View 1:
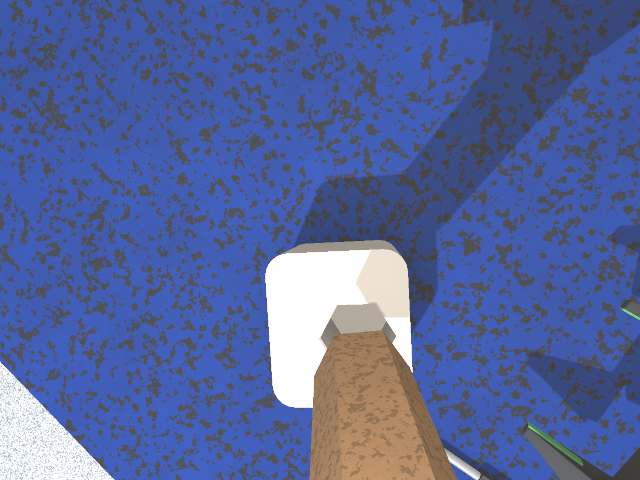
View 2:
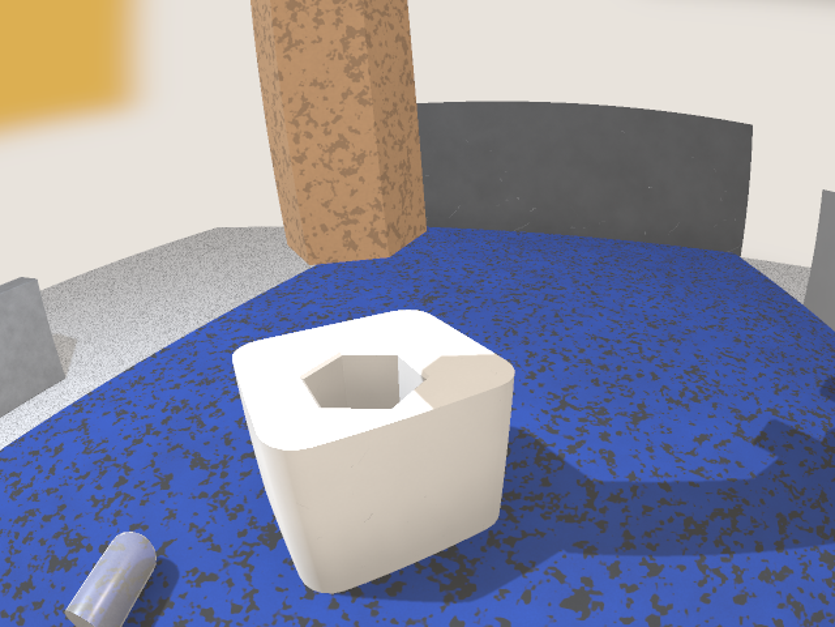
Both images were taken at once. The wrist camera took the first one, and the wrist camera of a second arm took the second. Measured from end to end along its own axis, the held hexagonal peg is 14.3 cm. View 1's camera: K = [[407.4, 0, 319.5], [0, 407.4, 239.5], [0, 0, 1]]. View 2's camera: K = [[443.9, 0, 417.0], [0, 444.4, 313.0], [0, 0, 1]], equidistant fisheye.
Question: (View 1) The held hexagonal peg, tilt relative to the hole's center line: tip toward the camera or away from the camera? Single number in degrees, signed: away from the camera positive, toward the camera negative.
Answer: -6
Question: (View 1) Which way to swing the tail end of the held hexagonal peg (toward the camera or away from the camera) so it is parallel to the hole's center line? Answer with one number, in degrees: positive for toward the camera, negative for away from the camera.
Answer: +6
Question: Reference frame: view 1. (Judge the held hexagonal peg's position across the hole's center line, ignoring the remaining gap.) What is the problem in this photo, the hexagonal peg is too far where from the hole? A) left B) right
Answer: B
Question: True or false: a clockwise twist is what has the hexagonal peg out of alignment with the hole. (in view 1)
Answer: False
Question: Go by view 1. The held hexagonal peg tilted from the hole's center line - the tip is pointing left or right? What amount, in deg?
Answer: 6 degrees left
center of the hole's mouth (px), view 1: (357, 337)
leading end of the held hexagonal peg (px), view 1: (361, 371)
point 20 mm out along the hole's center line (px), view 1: (356, 351)
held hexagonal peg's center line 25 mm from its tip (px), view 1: (368, 408)
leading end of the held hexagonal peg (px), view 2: (355, 237)
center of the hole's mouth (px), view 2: (363, 376)
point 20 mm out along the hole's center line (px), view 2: (358, 315)
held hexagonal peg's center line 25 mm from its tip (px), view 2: (343, 144)
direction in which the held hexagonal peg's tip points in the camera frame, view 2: [0.08, 0.87, 0.49]
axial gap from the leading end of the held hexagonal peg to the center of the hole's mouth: 43.2 mm
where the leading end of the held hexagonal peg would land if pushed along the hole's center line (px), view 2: (365, 380)
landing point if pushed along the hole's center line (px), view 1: (362, 337)
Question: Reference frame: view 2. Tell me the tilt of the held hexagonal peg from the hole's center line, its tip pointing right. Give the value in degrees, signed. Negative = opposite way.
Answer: +4
